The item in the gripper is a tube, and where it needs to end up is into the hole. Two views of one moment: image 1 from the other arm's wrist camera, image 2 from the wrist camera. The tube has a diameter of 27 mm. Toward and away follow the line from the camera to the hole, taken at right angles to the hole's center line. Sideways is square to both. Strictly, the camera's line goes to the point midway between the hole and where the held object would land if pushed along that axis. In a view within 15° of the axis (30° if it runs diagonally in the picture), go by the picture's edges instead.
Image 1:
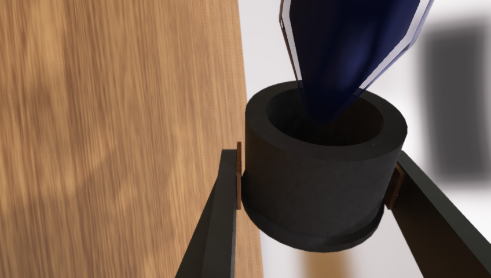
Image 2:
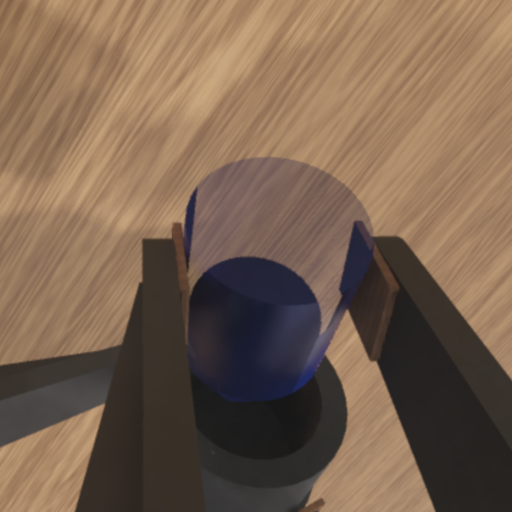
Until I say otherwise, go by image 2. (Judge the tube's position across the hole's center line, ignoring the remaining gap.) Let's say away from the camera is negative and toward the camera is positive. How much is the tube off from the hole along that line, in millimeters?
+1.8 mm
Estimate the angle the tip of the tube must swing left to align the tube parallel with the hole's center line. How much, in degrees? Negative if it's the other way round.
3
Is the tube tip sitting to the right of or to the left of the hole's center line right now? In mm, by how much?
left, 3.5 mm
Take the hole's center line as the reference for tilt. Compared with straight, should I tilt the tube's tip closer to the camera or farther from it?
Closer to the camera.
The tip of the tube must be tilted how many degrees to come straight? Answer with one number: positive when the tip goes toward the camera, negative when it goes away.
+8°
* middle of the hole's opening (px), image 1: [322, 112]
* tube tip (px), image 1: [319, 116]
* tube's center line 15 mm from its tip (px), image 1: [333, 64]
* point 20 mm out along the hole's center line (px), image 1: [335, 36]
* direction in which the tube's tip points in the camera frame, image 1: [-0.04, 0.72, 0.69]
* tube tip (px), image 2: [233, 386]
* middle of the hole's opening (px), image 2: [250, 389]
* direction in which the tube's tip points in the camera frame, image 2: [-0.03, 0.63, 0.78]
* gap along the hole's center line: 0.7 mm
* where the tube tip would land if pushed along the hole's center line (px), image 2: [232, 388]
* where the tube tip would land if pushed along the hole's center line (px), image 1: [319, 118]
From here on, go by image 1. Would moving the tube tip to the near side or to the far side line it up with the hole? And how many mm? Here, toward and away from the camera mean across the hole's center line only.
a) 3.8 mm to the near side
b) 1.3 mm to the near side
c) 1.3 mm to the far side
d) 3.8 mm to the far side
d
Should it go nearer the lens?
No
